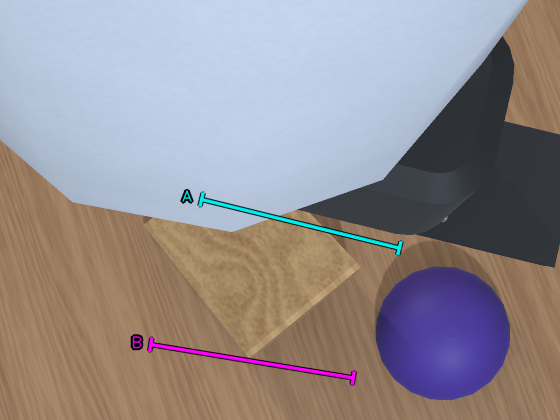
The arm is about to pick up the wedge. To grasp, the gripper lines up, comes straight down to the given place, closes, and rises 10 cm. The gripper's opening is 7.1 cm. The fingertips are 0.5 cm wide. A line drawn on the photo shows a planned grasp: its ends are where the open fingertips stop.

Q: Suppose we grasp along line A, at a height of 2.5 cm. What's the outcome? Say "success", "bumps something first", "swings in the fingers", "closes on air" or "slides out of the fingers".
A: slides out of the fingers
